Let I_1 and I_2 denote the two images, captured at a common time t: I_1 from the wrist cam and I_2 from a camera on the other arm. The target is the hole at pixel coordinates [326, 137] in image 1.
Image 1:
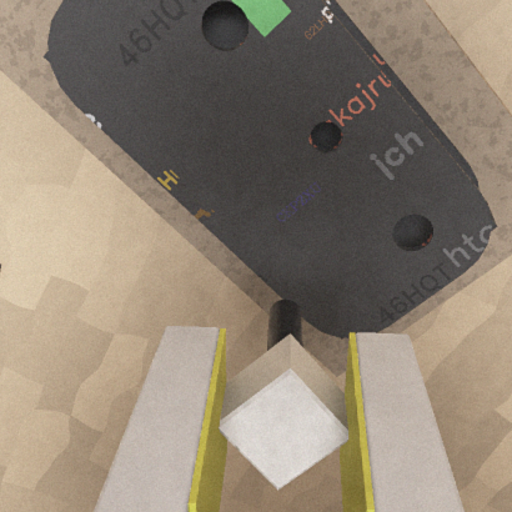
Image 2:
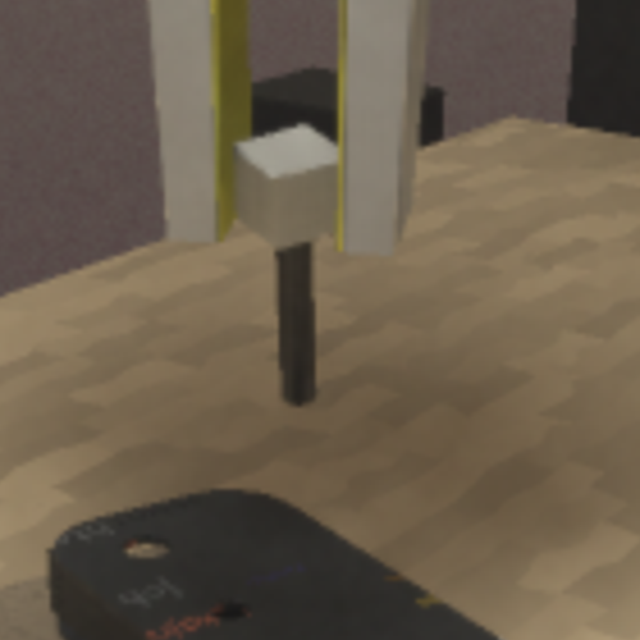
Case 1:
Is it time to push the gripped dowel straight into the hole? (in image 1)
Not yet. Tilt the gripped dowel's back end 11.1° away from the camera, pivoting on its tip. Shift the gripped dowel 8 mm right and 22 mm towards the camera. Then slide it straight in.
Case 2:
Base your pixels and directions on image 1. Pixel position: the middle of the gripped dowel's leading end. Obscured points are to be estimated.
(285, 313)
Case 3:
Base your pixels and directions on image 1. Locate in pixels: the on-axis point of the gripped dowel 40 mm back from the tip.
(284, 416)
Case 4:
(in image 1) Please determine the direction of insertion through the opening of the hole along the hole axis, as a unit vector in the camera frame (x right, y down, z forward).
[0.01, -0.61, 0.79]
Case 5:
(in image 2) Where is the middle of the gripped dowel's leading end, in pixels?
(298, 398)
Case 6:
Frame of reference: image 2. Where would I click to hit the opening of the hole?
(230, 609)
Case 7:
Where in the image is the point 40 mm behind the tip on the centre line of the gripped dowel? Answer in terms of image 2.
(291, 177)
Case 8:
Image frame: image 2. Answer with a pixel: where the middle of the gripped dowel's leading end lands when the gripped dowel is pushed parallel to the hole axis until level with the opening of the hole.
(296, 554)
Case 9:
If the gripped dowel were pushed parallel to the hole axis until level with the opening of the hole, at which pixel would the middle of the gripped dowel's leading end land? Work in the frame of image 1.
(287, 239)
